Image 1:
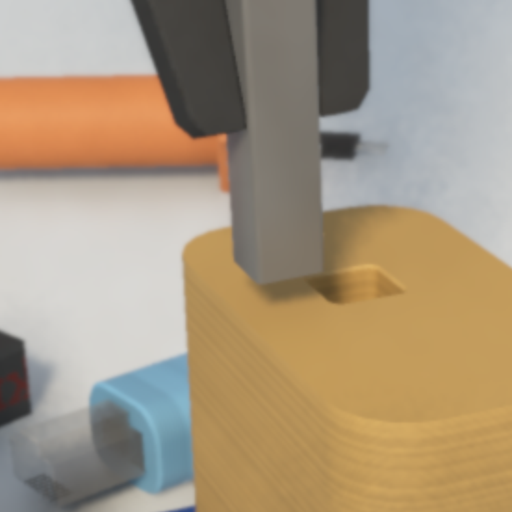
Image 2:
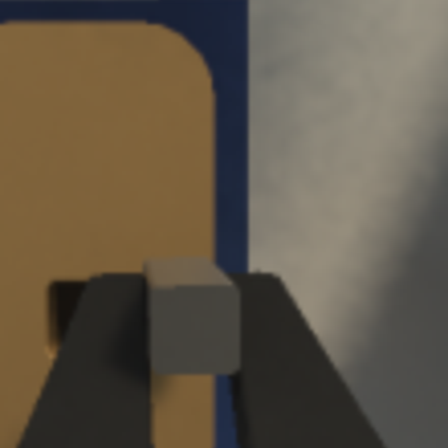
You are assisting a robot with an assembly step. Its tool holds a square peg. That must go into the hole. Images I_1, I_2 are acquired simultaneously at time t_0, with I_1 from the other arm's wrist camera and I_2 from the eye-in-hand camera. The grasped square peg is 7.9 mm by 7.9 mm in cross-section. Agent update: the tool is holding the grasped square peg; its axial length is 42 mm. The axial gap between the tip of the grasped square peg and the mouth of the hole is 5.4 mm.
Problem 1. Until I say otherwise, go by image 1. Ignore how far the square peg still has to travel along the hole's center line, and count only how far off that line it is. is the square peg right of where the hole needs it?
no

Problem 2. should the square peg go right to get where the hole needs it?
yes

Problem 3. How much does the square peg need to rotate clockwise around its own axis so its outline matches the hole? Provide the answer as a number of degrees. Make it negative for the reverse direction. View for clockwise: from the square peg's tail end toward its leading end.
0

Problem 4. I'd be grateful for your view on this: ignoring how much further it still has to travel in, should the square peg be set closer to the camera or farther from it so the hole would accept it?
farther

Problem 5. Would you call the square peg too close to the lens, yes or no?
Yes

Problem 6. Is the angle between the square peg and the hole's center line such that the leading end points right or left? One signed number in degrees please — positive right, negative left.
1

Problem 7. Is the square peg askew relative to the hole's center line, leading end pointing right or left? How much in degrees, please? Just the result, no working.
Right, 1°

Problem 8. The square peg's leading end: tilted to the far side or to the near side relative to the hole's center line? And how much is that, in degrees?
Far side, 2°

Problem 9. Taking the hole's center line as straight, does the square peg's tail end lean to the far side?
No

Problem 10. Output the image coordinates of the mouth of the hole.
(355, 283)

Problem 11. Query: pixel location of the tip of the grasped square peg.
(278, 265)

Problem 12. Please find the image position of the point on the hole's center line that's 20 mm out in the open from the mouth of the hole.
(355, 109)

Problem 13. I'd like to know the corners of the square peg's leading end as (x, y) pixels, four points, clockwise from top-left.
(231, 258), (297, 245), (326, 271), (258, 285)

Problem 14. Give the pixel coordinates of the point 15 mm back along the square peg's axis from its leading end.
(272, 129)

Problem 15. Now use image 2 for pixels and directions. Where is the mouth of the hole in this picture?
(85, 319)

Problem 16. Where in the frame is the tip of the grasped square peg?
(177, 292)

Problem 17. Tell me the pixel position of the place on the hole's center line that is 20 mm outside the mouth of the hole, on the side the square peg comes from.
(76, 340)

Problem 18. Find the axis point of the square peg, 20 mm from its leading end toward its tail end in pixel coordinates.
(184, 307)

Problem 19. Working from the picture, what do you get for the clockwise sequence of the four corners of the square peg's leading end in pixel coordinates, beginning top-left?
(142, 257), (211, 257), (212, 326), (143, 326)

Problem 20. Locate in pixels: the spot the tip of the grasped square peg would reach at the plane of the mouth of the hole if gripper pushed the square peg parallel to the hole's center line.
(176, 287)

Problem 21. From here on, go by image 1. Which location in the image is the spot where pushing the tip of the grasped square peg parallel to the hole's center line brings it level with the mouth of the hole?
(279, 311)
